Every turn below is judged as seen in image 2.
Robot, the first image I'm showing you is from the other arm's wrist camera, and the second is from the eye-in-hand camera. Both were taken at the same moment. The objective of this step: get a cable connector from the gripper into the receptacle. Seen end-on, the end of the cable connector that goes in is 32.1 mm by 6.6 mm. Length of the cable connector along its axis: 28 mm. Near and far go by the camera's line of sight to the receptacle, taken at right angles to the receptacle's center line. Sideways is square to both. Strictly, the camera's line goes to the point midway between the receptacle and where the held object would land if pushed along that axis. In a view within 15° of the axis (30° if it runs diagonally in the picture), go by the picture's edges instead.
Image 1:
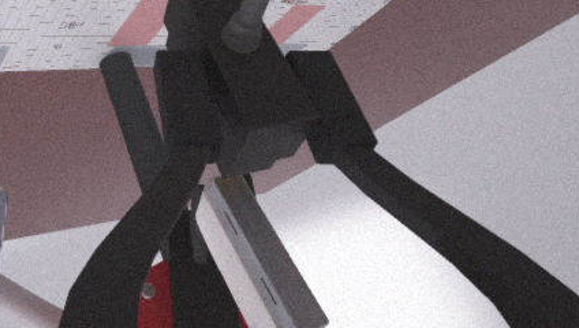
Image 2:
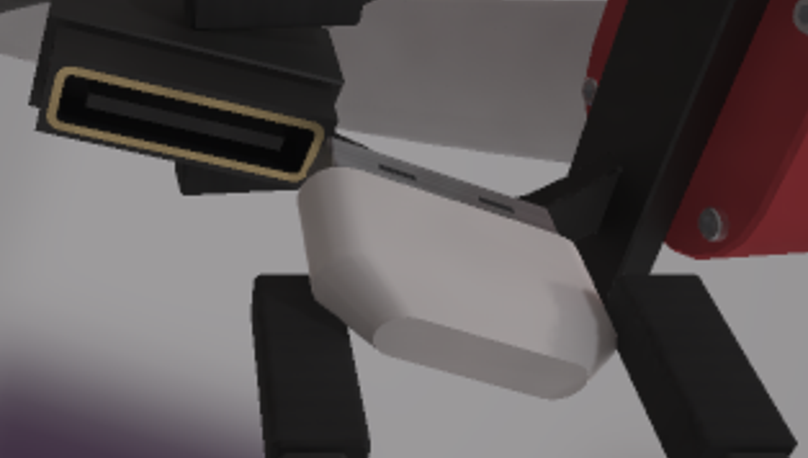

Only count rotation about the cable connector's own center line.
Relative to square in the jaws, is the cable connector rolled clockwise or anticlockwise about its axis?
Clockwise
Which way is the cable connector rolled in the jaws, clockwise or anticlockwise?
Clockwise
